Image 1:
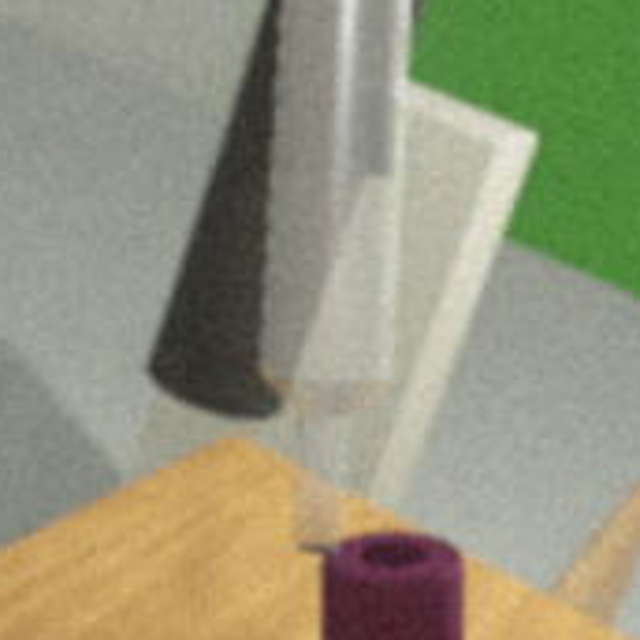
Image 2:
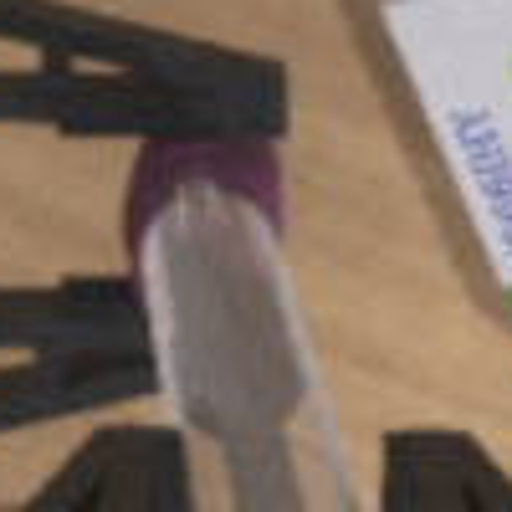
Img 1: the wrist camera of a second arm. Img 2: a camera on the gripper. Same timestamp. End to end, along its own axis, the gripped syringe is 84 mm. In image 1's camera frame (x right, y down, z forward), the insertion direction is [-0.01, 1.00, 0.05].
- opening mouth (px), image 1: (393, 553)
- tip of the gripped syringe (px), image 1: (315, 549)
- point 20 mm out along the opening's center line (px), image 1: (394, 277)
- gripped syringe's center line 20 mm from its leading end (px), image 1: (331, 268)
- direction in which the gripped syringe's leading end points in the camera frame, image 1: [-0.05, 1.00, -0.08]
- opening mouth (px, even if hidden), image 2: (195, 267)
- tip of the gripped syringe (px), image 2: (195, 196)
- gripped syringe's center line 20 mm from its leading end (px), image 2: (219, 297)
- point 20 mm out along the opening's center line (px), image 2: (182, 363)
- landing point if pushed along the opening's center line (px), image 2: (195, 195)
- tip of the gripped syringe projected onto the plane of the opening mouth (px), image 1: (315, 553)
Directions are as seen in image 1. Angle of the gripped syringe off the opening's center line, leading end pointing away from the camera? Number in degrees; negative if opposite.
-7
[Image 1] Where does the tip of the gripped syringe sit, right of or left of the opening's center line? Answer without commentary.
left
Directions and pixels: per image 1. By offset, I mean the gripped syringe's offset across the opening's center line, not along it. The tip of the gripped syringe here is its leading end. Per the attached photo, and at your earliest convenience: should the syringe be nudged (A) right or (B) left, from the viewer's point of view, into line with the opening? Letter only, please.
A
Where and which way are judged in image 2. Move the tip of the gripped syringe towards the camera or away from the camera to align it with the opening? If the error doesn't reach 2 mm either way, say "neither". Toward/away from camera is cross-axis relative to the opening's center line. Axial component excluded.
away
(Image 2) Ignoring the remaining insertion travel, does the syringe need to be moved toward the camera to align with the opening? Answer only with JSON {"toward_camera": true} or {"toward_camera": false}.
{"toward_camera": false}
